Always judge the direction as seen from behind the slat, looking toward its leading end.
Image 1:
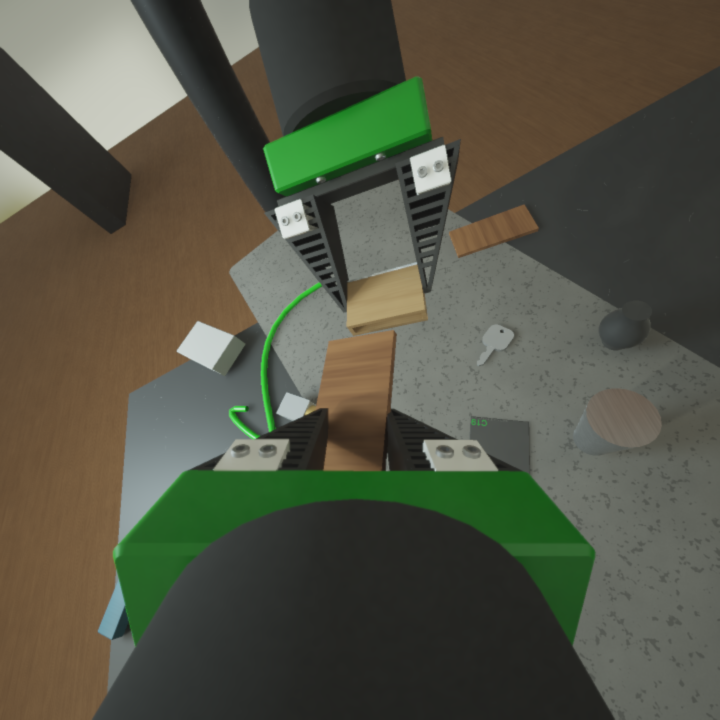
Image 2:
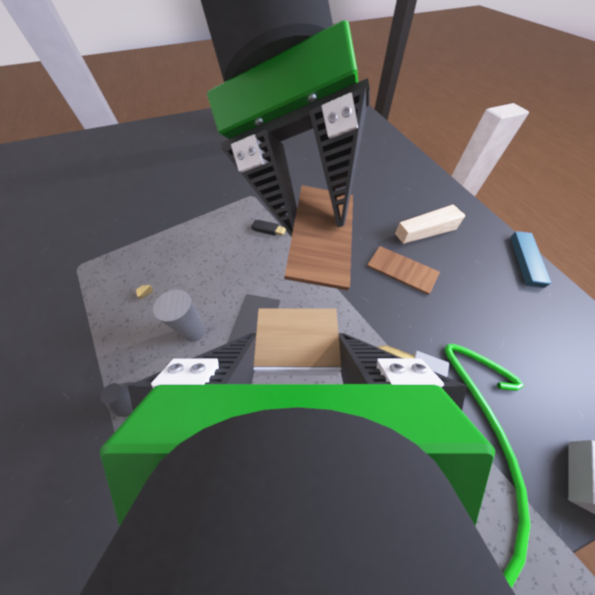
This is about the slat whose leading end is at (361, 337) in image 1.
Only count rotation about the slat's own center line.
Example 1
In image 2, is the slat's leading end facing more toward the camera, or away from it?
Toward

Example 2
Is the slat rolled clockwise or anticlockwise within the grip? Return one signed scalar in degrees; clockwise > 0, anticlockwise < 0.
-29

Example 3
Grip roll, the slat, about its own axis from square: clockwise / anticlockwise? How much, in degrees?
Anticlockwise, 29°
